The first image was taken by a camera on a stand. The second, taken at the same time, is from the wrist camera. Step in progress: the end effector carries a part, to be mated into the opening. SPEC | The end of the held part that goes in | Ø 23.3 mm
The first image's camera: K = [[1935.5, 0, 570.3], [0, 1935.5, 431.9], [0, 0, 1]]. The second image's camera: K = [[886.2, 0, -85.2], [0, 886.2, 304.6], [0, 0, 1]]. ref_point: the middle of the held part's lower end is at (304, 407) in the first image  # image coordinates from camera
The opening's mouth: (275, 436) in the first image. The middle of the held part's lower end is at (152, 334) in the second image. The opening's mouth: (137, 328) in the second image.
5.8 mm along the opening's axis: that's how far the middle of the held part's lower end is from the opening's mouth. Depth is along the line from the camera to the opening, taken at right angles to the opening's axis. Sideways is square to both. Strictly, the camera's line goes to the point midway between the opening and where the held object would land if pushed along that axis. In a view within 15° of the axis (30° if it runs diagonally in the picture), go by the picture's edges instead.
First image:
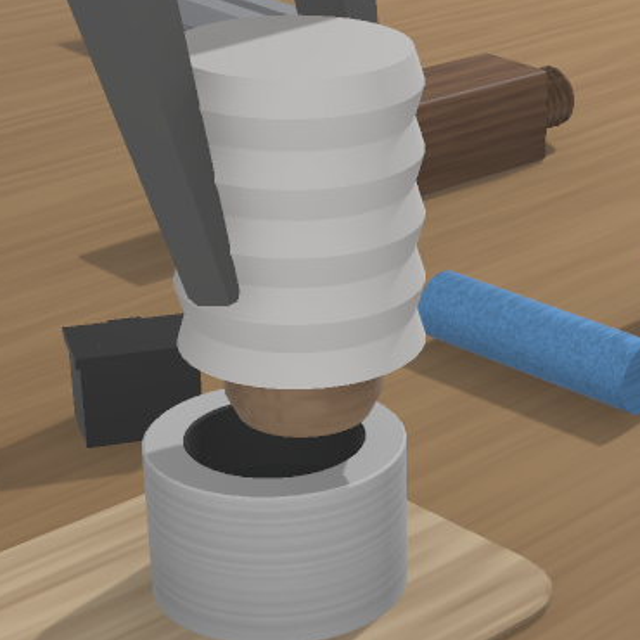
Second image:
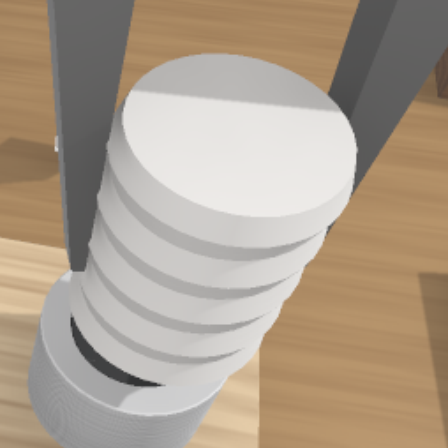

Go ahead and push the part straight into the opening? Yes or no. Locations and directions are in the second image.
No. Shift the part 3 mm left and 4 mm away from the camera. Then slide it straight in.
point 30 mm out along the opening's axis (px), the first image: (267, 250)
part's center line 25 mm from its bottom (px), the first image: (299, 250)
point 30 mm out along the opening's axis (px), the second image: (174, 235)
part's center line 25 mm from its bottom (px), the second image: (185, 255)
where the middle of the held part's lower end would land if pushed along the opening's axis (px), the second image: (145, 349)
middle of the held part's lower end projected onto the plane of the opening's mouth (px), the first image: (306, 442)
